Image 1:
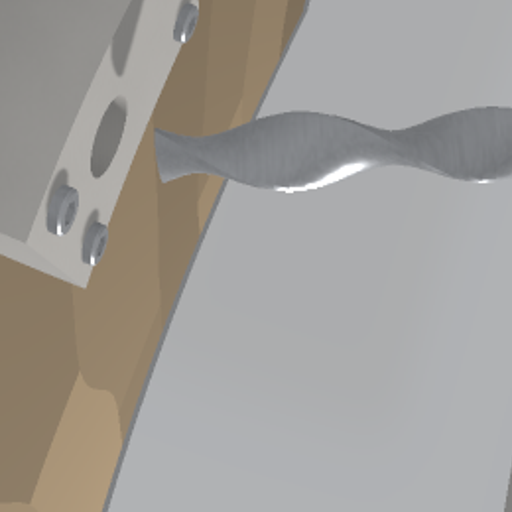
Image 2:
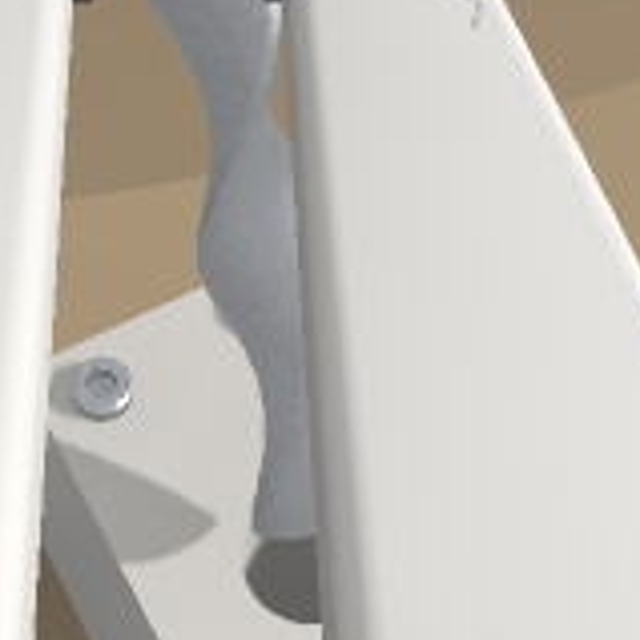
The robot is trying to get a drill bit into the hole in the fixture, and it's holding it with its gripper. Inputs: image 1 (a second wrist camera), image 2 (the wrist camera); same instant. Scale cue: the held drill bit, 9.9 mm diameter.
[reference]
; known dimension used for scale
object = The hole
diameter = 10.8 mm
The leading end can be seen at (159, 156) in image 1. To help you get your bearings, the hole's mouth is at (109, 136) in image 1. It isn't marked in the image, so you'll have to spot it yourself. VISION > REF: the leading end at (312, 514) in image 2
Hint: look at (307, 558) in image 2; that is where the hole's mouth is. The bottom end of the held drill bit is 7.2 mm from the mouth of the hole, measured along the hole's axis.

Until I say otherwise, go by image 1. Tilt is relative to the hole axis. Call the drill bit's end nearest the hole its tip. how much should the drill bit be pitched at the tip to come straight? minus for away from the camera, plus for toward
-5°

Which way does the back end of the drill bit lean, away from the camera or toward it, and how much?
Away from the camera, 5 degrees.

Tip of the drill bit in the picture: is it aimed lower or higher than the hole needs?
lower

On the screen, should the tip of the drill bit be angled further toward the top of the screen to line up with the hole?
Yes

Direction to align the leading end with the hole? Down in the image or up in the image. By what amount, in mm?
0.1 mm up
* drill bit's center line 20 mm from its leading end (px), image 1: (317, 150)
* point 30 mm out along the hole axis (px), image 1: (331, 215)
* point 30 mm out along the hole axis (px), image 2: (327, 344)
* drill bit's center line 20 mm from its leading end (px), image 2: (272, 303)
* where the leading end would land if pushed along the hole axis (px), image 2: (307, 560)
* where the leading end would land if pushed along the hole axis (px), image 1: (108, 137)

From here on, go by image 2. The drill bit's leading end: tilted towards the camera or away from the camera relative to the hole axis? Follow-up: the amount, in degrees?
18° towards

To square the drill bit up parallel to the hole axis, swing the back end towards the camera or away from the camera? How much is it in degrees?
18° towards
